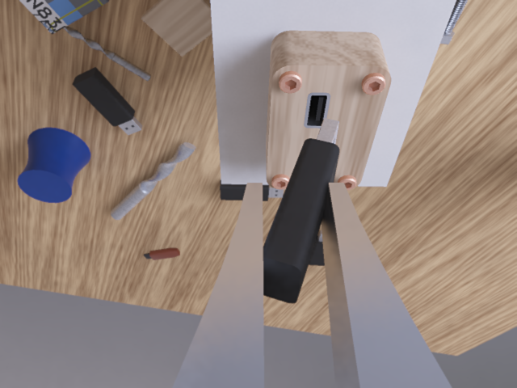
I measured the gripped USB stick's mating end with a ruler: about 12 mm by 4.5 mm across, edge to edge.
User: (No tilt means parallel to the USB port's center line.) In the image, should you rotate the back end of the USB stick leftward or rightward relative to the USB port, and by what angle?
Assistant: Rightward, 18°
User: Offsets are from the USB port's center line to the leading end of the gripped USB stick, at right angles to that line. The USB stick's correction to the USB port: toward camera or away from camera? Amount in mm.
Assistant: Away from camera, 2.1 mm.
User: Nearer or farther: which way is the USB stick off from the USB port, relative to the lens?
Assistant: Nearer
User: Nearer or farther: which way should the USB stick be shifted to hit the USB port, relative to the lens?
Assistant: Farther
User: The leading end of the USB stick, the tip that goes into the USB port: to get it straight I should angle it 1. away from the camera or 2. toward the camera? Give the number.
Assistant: 2
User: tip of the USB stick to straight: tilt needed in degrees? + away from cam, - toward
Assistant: -4°
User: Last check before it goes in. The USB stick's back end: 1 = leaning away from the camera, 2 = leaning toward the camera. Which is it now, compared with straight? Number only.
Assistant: 2
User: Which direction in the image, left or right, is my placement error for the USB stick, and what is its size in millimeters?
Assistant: Right, 2.8 mm
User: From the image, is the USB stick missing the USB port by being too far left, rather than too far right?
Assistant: No
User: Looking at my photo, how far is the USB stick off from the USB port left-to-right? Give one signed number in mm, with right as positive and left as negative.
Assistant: +2.8 mm
